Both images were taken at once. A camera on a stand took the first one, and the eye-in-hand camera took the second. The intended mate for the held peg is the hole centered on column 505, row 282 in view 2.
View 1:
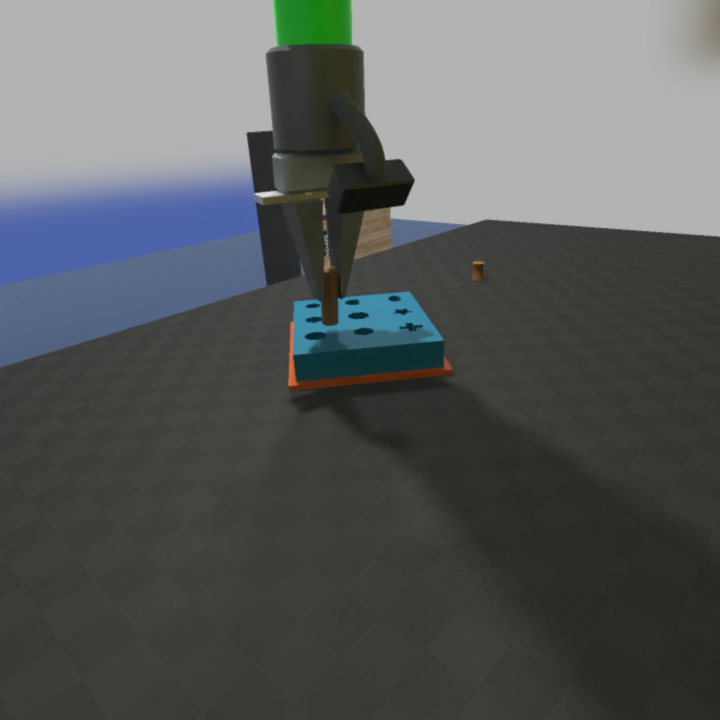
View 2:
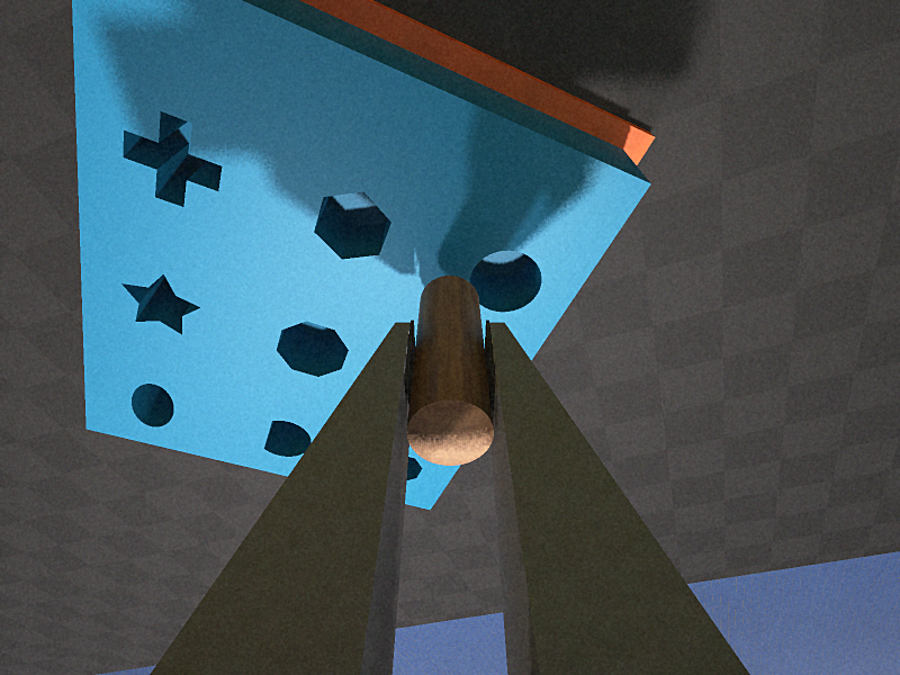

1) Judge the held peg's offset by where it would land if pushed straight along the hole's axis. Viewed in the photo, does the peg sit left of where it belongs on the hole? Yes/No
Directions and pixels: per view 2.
Yes
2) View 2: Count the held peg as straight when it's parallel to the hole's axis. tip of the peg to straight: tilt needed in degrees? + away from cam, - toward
-7°
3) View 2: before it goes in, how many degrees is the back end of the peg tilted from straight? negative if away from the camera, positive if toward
+7°
